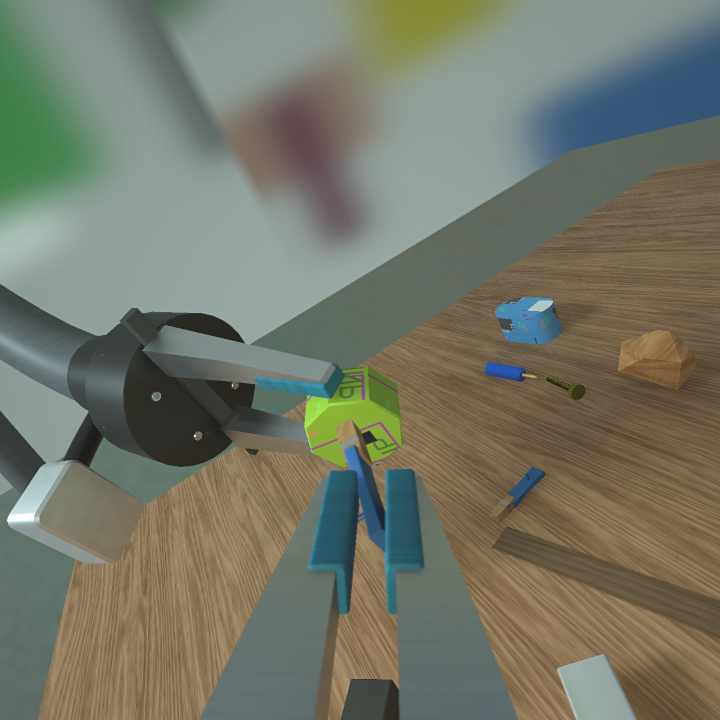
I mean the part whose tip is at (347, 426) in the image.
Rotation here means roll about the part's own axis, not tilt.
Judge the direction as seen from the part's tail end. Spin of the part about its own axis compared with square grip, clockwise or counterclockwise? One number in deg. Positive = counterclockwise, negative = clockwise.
26.3
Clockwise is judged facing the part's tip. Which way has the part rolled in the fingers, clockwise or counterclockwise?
Clockwise
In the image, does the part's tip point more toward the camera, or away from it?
Away
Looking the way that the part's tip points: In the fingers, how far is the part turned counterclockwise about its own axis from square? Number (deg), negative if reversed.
26.3
